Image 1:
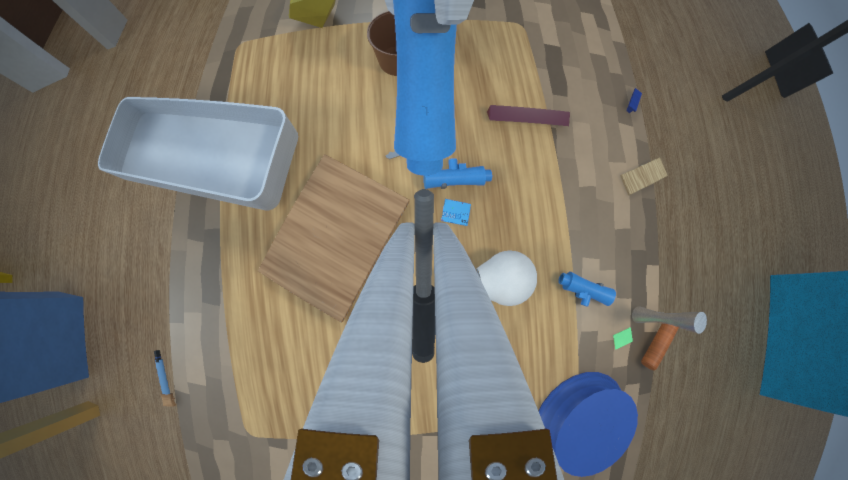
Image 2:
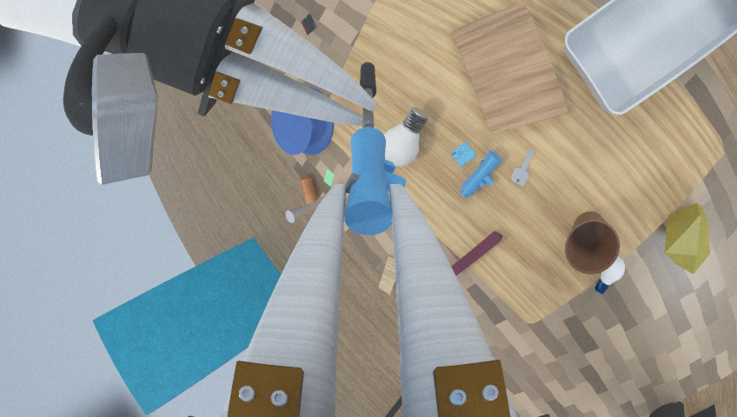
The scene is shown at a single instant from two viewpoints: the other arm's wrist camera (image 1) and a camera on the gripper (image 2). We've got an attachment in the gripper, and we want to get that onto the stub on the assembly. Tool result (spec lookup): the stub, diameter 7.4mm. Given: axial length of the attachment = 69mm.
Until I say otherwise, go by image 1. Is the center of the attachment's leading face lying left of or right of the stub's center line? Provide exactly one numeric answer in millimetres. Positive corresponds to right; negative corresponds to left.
+0.1

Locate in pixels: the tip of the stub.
(424, 192)

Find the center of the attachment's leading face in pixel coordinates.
(424, 166)

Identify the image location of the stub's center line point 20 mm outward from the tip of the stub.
(424, 144)

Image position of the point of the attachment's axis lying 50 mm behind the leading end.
(426, 18)

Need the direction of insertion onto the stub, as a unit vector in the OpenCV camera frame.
[0.00, 0.71, 0.70]

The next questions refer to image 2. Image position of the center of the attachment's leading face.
(368, 135)

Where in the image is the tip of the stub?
(368, 126)

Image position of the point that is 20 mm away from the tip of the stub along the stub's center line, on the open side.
(368, 142)

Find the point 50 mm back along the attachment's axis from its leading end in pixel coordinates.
(368, 189)

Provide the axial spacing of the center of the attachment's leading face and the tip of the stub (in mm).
11.5 mm

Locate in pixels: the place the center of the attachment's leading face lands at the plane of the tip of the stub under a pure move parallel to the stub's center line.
(368, 126)

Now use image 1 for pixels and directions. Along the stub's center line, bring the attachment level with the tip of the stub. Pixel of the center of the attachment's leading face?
(424, 192)
